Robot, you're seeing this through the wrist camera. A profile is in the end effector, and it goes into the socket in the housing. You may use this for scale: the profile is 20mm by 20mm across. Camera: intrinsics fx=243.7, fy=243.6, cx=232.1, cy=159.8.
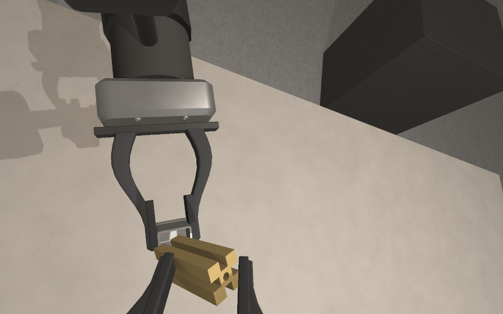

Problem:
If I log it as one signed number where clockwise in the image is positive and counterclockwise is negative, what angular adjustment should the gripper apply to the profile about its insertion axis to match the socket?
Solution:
10°
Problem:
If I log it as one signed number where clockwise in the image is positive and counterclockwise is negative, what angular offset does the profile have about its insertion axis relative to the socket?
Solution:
-10°
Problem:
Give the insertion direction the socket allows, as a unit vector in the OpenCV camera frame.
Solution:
[-0.34, 0.02, 0.94]
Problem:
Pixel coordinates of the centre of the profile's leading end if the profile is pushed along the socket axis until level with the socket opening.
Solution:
[169, 251]
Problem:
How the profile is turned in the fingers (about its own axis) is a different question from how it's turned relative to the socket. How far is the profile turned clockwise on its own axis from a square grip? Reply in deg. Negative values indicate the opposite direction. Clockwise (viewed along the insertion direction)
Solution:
-22
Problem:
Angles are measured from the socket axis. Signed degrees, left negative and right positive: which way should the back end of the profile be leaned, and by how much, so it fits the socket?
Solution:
-25°
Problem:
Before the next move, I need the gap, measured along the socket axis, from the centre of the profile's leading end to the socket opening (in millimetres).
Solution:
8
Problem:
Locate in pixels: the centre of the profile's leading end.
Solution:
[170, 255]
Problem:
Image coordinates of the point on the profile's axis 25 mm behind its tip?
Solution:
[192, 263]
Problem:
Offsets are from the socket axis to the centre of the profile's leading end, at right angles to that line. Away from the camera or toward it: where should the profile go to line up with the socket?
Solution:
Toward it
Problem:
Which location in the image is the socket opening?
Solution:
[176, 245]
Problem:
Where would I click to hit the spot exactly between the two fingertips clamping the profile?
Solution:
[206, 262]
